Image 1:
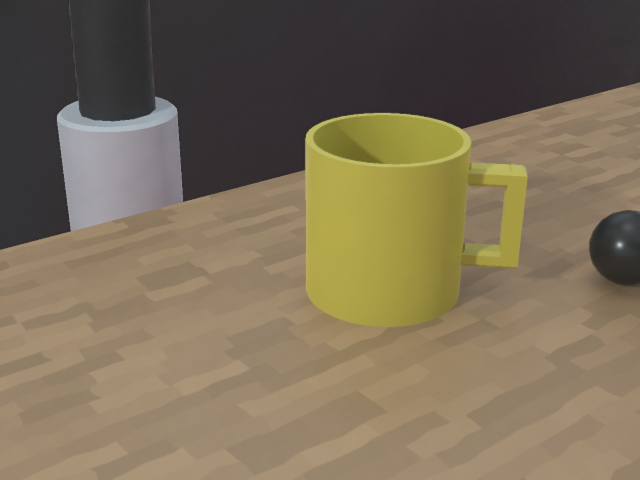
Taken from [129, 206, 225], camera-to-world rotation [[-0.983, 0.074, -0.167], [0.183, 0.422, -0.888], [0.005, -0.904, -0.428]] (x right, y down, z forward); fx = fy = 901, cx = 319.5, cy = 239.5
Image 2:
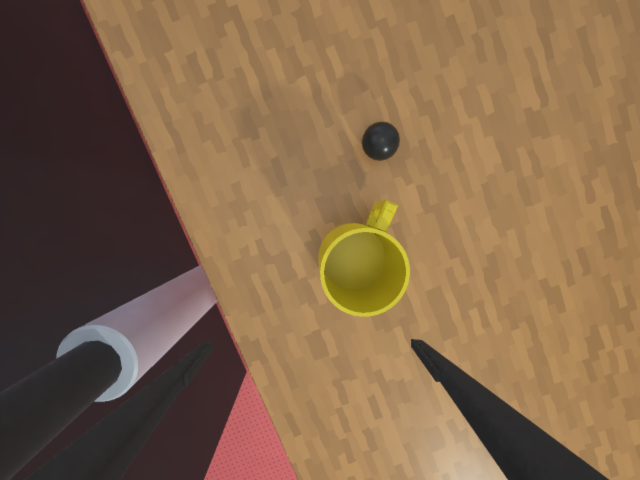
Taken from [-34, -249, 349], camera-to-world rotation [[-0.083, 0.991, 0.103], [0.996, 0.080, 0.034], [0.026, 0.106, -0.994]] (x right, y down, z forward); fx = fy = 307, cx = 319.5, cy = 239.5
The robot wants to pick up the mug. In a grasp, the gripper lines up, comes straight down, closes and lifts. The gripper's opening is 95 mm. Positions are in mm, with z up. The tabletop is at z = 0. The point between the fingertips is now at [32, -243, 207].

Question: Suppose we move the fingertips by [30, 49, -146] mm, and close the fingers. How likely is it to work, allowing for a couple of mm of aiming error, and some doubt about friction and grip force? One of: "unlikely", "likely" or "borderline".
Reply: unlikely

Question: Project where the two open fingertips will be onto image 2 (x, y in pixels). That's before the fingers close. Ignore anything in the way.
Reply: [311, 310] and [409, 309]
